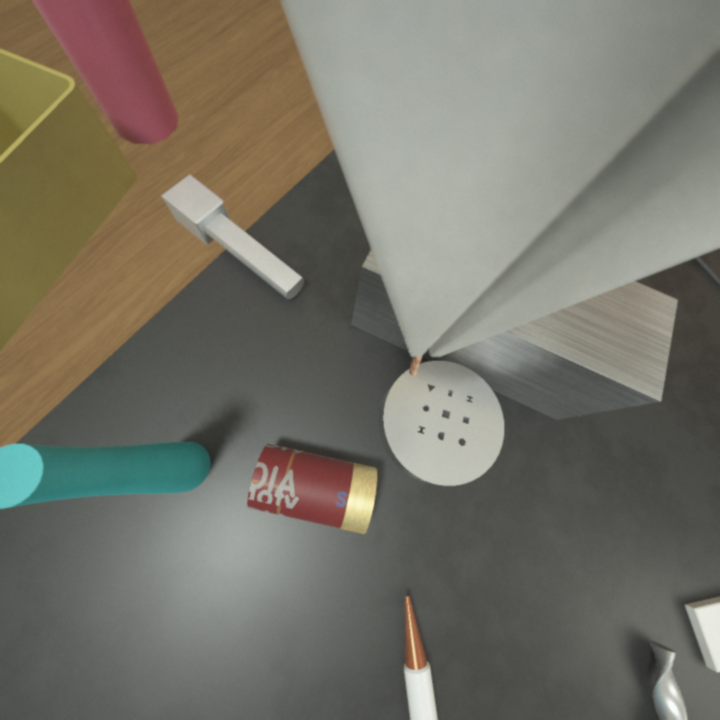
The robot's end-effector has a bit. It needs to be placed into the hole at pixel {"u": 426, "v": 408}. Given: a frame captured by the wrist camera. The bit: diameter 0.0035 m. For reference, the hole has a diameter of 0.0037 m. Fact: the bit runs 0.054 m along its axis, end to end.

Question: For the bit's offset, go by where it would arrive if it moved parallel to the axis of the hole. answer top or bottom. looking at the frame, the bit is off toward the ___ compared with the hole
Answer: top
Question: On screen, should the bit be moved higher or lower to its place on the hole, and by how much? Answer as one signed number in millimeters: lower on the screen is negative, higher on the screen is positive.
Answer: -10.0 mm
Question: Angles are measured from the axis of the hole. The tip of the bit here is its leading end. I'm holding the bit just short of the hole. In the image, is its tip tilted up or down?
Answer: Down
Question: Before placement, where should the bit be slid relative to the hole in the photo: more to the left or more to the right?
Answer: It should be slid more to the right.
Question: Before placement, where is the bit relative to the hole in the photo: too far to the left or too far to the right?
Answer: It's too far to the left.
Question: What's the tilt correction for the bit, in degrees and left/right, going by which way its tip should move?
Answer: 7° left
